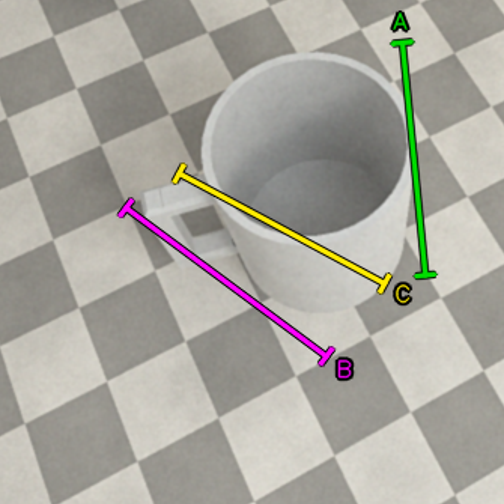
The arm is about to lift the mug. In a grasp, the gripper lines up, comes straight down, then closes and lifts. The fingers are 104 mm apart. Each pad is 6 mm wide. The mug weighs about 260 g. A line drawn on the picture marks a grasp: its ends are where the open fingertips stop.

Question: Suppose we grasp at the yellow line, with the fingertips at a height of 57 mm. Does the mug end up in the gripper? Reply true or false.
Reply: true
